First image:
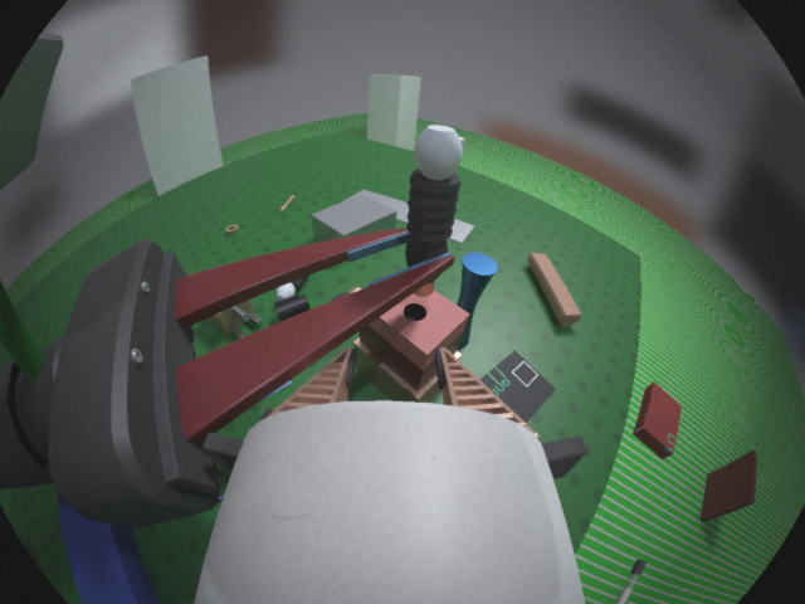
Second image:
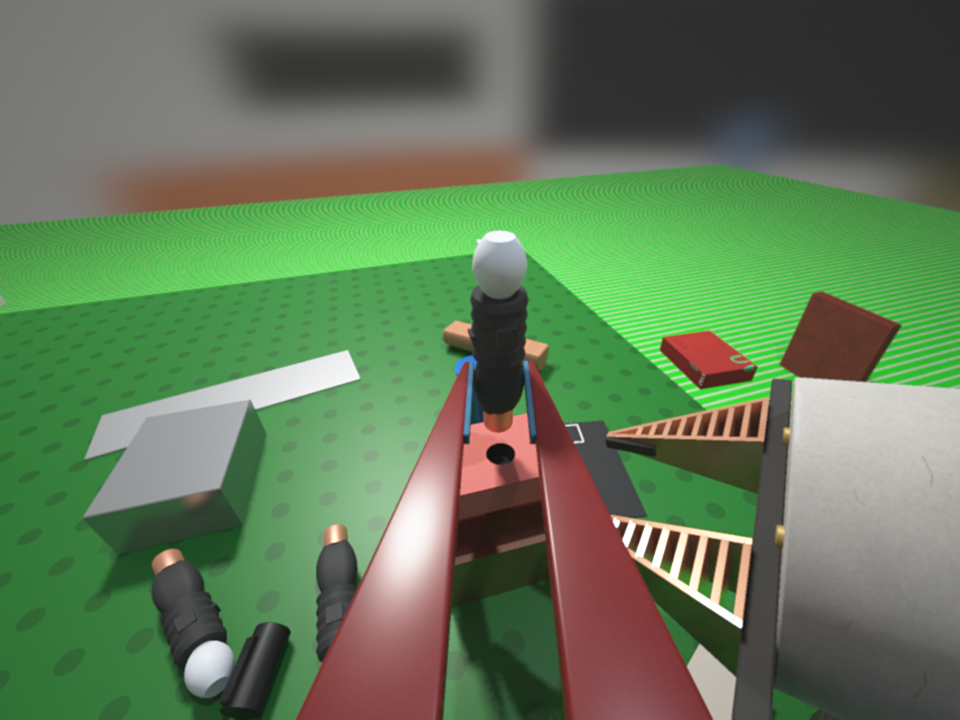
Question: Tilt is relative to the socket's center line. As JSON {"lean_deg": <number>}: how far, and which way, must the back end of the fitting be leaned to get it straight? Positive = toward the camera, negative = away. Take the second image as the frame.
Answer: {"lean_deg": -3}

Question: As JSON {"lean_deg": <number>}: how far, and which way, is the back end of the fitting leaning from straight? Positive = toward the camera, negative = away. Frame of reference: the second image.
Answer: {"lean_deg": 3}

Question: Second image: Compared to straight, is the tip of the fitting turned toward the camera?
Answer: No

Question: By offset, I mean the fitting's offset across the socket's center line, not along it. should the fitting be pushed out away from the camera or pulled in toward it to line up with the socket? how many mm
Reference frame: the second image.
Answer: pulled in toward the camera, 3.1 mm

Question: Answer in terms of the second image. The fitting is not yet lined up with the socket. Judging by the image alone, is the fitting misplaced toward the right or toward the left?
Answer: Toward the left

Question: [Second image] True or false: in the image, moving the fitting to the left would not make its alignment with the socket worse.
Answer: False
